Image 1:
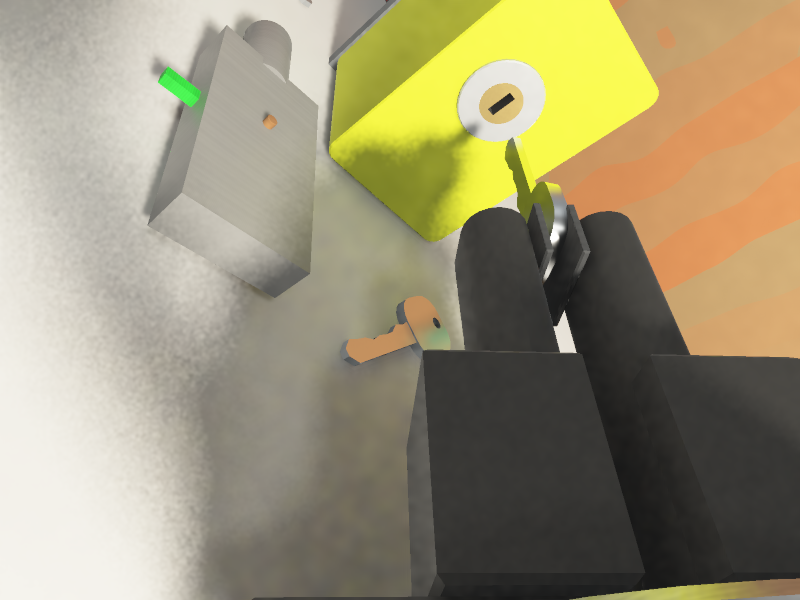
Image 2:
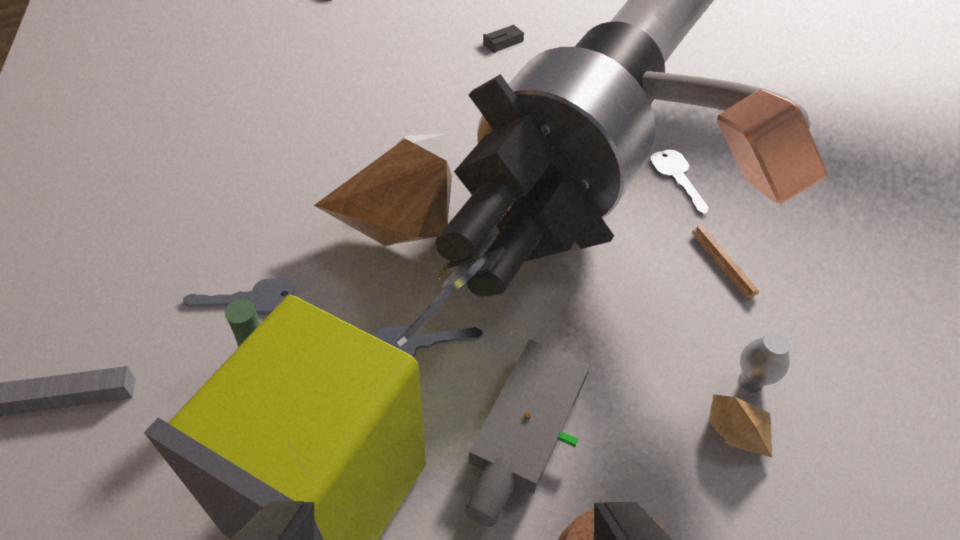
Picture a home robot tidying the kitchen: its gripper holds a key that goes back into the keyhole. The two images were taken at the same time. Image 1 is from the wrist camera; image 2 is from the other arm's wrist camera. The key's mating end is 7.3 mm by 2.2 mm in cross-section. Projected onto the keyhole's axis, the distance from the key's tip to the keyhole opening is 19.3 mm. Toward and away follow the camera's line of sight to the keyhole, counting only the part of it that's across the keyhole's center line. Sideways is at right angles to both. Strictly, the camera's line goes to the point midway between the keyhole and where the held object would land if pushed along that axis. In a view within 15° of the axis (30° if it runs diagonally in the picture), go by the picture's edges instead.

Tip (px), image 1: (510, 144)
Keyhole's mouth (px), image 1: (501, 104)
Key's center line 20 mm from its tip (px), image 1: (521, 180)
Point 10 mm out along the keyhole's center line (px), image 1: (506, 122)
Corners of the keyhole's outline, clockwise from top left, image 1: (487, 109), (509, 92), (515, 99), (492, 115)
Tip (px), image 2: (397, 344)
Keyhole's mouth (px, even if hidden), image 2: (371, 381)
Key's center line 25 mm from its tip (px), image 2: (436, 302)
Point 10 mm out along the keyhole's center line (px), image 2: (386, 361)
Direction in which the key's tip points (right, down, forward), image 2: [-0.59, 0.66, -0.47]
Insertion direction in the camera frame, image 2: [-0.49, 0.67, -0.56]
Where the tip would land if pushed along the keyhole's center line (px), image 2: (369, 380)
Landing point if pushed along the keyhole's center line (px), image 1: (500, 108)
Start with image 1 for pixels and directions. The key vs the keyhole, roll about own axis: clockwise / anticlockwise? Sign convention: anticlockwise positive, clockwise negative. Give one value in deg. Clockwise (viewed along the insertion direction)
36.1
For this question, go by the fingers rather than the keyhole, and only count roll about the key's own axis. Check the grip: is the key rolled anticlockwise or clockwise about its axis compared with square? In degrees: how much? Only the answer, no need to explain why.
9.1° clockwise
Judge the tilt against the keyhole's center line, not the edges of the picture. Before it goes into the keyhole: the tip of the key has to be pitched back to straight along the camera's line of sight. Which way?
Toward the lens
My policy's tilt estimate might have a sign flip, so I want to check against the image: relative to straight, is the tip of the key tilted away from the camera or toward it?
The tip is tilted away from the camera.
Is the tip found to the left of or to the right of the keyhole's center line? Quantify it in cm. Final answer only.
0.04 cm left
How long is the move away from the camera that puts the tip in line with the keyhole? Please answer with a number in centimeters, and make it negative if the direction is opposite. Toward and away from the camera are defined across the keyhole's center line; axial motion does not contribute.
-0.13
